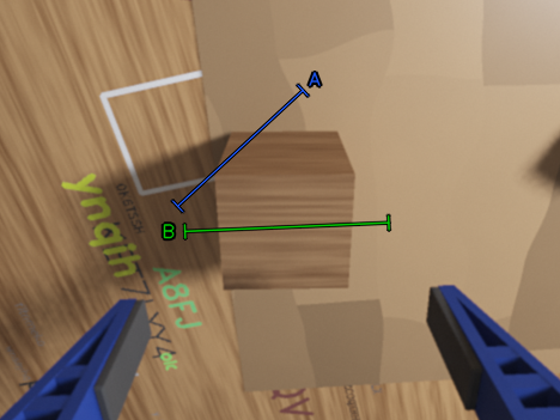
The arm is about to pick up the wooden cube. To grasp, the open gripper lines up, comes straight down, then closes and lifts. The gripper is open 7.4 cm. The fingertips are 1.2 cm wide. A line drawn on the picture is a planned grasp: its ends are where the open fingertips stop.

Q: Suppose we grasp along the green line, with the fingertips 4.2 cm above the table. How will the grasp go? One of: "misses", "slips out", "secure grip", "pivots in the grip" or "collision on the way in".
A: secure grip
